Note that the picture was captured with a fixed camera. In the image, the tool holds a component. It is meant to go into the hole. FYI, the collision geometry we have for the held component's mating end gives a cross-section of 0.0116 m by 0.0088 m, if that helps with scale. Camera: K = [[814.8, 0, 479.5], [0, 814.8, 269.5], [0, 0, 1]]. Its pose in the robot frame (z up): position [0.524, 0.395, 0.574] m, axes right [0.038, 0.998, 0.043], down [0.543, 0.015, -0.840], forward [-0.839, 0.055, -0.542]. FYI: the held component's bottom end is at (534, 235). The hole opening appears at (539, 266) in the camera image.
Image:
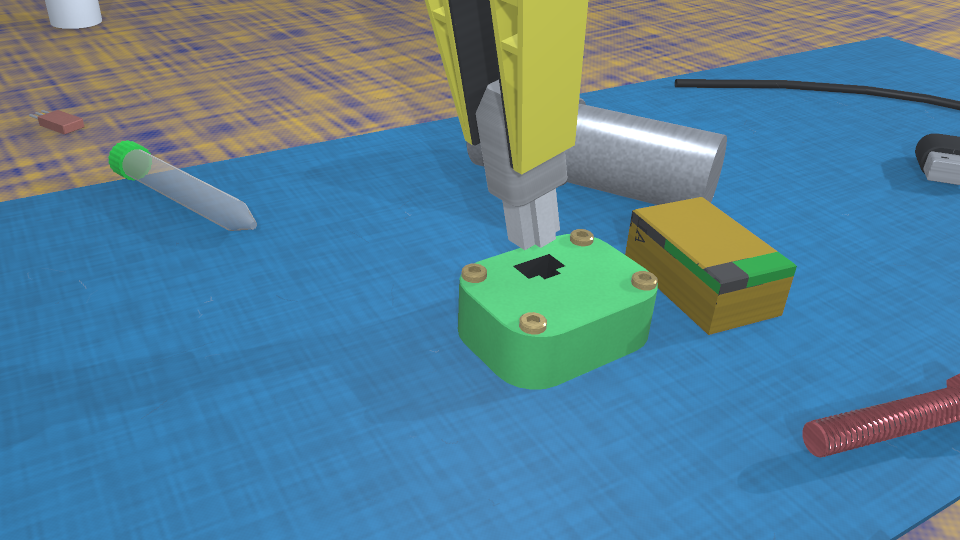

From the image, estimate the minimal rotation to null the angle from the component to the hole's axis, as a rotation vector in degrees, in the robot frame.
[-11, -5, 0]
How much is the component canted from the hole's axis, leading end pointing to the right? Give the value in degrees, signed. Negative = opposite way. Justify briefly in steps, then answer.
Leading end at (534, 235)
10 mm back along its center line: (530, 202)
If it were straight, that would be at (537, 200)
The difference has a component of 7.1 px to the left
At about 4.07 px/mm, that's 7.1 / 4.07 = 1.7 mm
Its top leans asin(1.7 / 10) = 10° that way, so its leading end points to the right
So: 10
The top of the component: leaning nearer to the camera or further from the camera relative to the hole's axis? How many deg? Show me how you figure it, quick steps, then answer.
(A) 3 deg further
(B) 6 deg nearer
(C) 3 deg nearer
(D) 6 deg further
If it were straight, the component would be seen about 60° from end-on
It's seen about 54° from end-on
Its top leans 60 - 54 = 6° nearer to the camera, so its leading end points further from the camera
So: B
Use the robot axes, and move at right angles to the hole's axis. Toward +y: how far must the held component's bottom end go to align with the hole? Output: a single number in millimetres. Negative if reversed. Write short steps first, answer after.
Move to the right ≈ 2.0 mm, along [0.14, 0.99, 0.00]
Move further from the camera ≈ -1.2 mm, along [-0.99, 0.14, 0.00]
y: 2.0 × 0.99 + -1.2 × 0.14 = 1.8 mm
So: 1.8
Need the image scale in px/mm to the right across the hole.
3.9
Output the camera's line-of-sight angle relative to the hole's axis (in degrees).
58 deg
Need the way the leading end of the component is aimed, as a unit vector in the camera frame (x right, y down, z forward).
[0.14, 0.78, 0.61]
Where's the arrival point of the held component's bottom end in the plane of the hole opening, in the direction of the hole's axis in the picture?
(531, 262)
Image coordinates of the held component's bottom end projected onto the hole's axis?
(541, 238)
